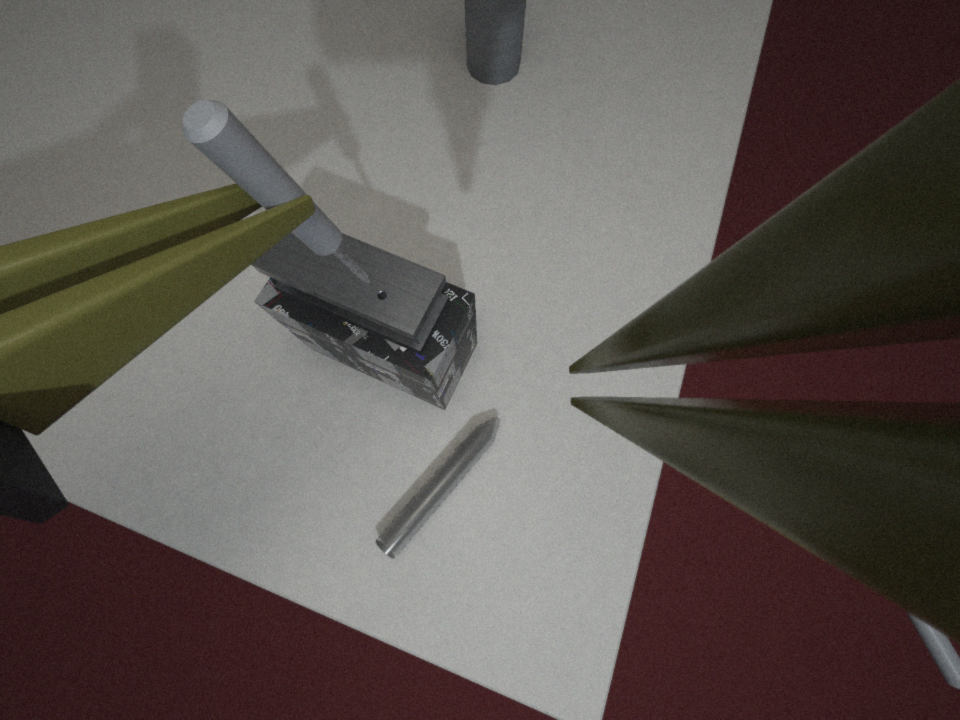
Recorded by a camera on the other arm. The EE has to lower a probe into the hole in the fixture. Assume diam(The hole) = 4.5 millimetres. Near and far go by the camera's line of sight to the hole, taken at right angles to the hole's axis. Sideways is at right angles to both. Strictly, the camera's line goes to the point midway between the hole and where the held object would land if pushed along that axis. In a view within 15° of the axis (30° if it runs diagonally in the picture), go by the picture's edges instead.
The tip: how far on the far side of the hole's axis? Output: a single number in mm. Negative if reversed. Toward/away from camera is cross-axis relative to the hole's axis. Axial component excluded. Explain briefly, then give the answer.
Tip at [369, 282], hole at [382, 295]
Gap along the axis ≈ 23.2 mm
Pushed straight in, it lands at [381, 304]
Its miss has a component of 7.4 px nearer to the camera
Scale that way ≈ 1.75 px/mm
Offset = 7.4 / 1.75 = 4.2 mm
=> -4.2
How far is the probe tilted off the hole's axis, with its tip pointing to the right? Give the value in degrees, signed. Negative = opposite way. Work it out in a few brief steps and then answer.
Tip at [369, 282]
50 mm back along its center line: [307, 222]
If it were straight, that would be at [332, 214]
The difference has a component of 25.3 px to the left
At about 2.93 px/mm, that's 25.3 / 2.93 = 8.6 mm
Its back end leans asin(8.6 / 50) = 10° that way, so its tip points to the right
=> +10
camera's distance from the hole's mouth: 22.7 cm
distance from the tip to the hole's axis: 4.9 mm
